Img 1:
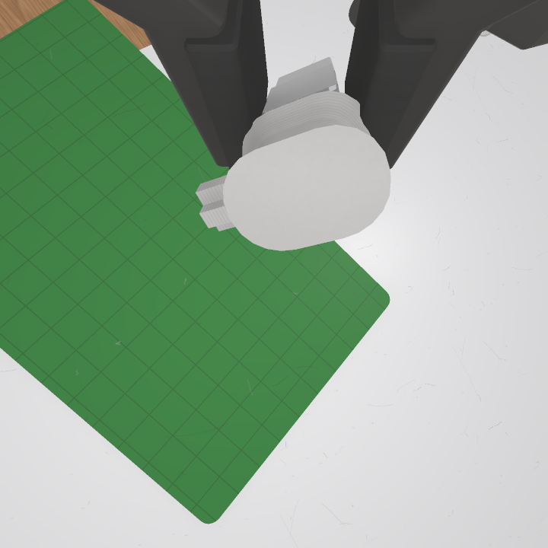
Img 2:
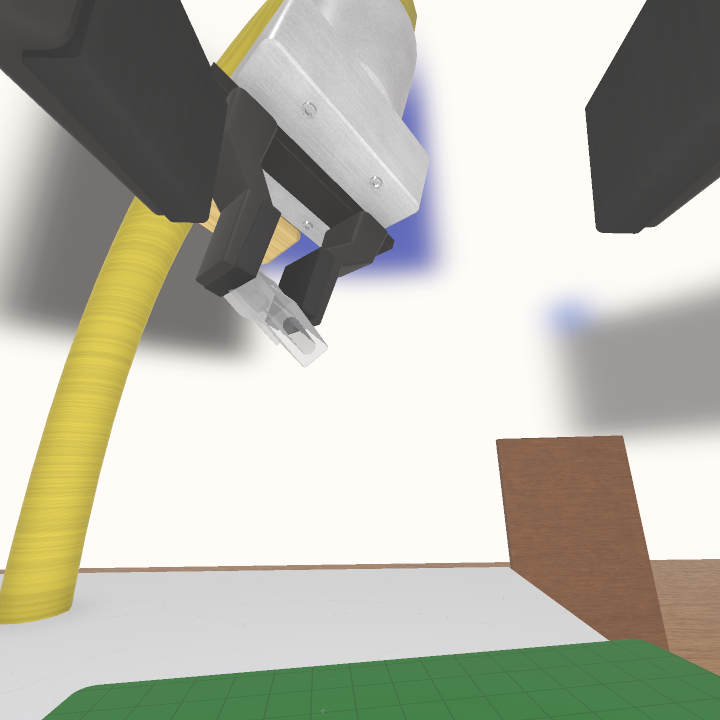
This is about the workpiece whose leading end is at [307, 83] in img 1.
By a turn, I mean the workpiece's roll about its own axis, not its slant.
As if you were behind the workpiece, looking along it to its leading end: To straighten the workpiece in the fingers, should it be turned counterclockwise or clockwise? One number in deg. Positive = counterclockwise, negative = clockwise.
-19
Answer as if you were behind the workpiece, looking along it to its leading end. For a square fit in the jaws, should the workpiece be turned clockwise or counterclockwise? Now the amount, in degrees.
19° clockwise
